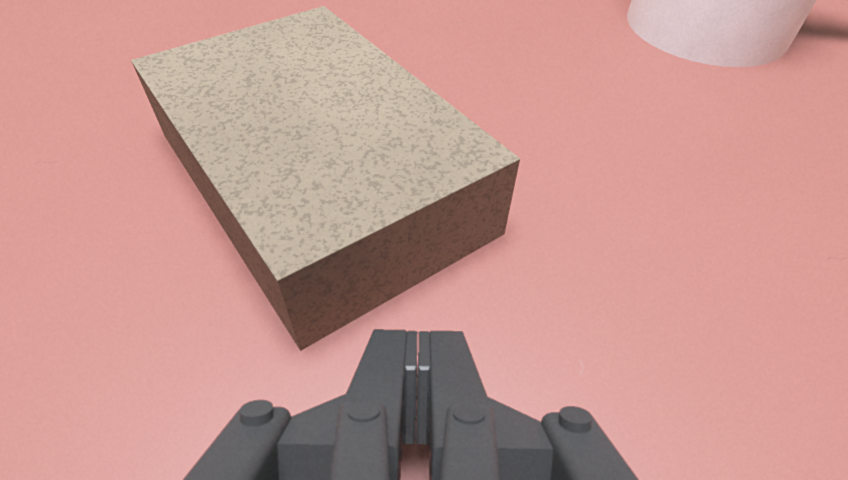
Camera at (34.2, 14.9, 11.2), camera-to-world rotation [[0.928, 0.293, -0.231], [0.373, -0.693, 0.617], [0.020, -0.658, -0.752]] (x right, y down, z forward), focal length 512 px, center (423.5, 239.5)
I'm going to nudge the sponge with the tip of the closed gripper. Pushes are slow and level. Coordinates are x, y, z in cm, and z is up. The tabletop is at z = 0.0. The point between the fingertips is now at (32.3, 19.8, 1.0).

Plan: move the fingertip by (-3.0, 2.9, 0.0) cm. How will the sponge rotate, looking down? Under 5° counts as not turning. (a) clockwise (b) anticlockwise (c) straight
c

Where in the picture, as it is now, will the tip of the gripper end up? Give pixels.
(354, 234)

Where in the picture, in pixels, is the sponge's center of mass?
(314, 145)
